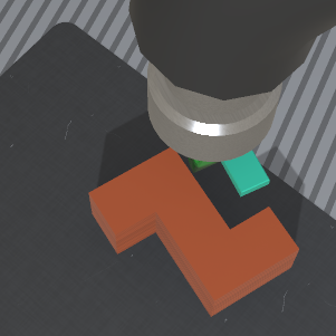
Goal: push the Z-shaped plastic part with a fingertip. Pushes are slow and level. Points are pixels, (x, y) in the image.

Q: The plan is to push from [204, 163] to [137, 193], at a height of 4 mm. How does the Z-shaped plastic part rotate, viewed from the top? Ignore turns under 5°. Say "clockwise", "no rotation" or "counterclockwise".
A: counterclockwise
